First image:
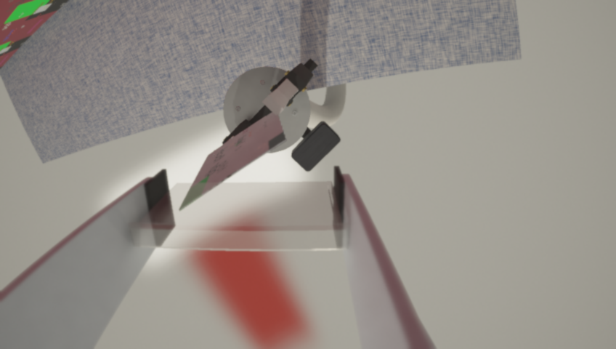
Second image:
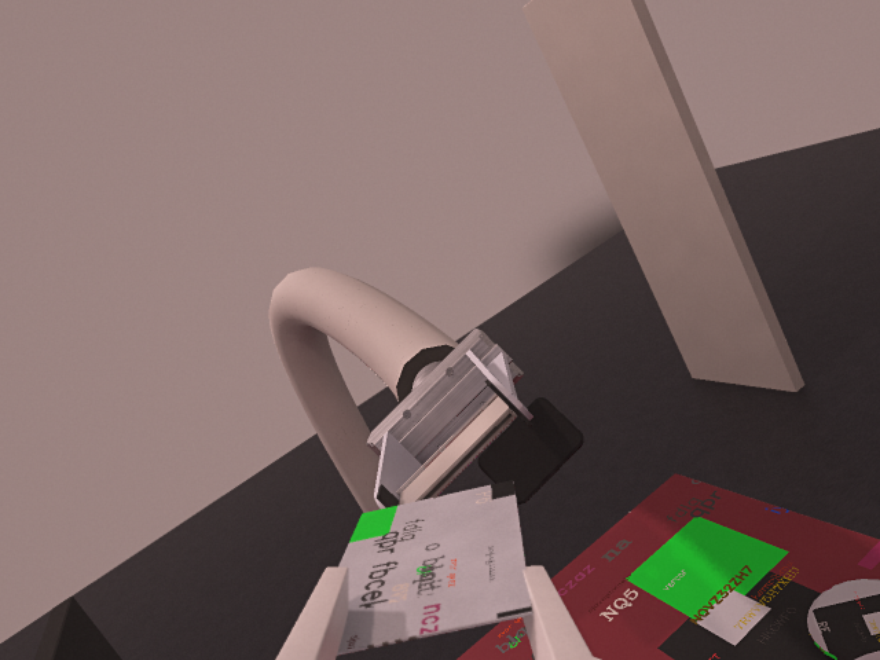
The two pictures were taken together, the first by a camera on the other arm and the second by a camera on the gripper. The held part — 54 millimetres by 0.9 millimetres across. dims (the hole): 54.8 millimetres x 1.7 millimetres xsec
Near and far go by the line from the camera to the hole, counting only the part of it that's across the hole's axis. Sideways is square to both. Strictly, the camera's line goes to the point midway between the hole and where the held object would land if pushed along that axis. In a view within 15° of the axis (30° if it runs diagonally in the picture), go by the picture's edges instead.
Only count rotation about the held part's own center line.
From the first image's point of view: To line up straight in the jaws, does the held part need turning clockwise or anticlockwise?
anticlockwise
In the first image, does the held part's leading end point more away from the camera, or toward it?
toward
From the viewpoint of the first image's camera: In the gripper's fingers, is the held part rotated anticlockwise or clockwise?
clockwise
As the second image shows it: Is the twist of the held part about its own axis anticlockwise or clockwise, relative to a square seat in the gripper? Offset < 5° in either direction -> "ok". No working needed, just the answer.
anticlockwise
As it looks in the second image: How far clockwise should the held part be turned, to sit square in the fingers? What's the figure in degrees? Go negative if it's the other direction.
+14
